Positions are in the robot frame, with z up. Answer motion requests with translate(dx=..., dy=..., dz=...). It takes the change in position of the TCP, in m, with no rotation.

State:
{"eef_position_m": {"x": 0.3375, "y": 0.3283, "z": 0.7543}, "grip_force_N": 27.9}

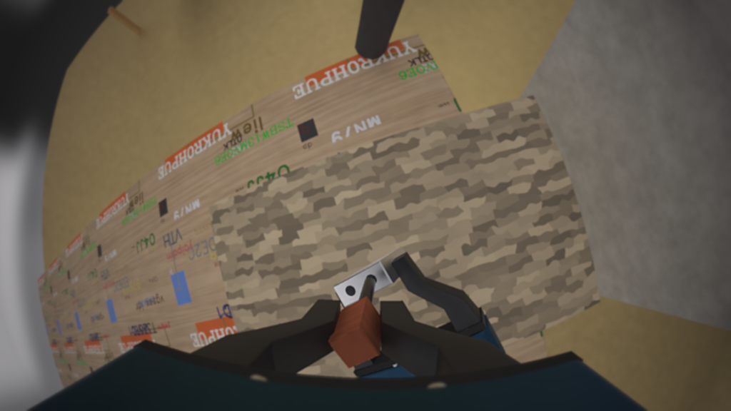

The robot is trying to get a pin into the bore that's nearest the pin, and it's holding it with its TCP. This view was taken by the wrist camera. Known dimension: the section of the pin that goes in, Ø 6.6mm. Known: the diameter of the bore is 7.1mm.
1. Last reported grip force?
27.9 N
